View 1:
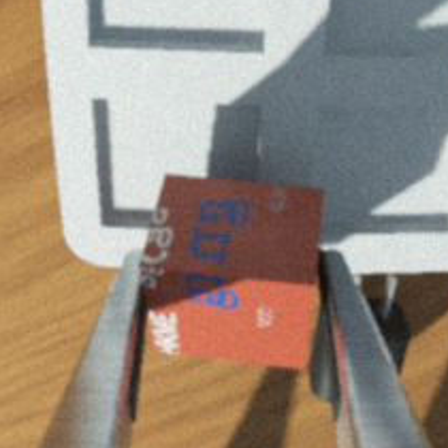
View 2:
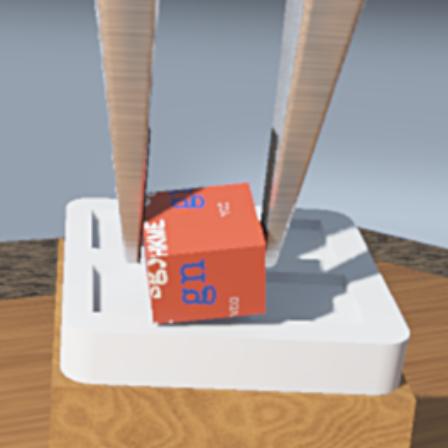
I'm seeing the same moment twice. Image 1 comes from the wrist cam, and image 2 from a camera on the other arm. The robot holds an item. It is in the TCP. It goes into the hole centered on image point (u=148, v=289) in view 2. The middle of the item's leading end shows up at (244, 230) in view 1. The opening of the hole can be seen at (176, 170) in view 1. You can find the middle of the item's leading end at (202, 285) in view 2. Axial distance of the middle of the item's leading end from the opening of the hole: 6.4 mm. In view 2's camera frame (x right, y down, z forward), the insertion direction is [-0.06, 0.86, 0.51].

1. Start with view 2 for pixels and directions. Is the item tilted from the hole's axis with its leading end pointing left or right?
Right
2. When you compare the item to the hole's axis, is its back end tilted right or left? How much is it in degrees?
Left, 7°
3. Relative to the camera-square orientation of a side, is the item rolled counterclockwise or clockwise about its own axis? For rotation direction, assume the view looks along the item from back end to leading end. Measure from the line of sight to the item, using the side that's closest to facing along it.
Counterclockwise
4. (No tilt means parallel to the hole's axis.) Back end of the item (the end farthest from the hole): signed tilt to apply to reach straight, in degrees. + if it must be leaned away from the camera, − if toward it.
12°
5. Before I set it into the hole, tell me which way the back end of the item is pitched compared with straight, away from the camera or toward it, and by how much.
Toward the camera by 12°
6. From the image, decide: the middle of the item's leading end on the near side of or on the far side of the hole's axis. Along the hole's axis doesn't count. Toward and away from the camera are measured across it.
Near side
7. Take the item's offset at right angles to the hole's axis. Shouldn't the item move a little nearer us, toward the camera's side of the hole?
No
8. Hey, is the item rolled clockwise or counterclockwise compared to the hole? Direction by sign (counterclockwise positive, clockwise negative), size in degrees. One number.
2
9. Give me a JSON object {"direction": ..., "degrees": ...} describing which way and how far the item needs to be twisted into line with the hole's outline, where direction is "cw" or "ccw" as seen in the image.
{"direction": "cw", "degrees": 2}
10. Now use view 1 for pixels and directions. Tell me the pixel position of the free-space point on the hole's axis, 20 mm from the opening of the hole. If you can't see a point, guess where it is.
(169, 236)
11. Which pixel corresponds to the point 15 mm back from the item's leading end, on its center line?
(233, 291)
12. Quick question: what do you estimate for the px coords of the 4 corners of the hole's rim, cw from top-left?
(90, 98), (261, 104), (253, 233), (100, 227)
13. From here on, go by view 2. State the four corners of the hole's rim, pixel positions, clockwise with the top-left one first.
(91, 263), (200, 268), (210, 317), (92, 312)
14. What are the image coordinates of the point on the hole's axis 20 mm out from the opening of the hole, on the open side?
(154, 223)
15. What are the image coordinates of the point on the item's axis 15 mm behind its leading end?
(200, 239)
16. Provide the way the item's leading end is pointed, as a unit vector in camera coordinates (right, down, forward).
[0.07, 0.74, 0.67]
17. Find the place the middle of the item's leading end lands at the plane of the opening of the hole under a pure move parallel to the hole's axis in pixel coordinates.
(200, 306)
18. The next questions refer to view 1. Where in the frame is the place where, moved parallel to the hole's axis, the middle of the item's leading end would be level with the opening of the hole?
(244, 209)
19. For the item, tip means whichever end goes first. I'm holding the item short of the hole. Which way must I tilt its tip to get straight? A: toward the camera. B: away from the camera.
B
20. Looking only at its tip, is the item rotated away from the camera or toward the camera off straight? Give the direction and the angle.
Toward the camera, 12°
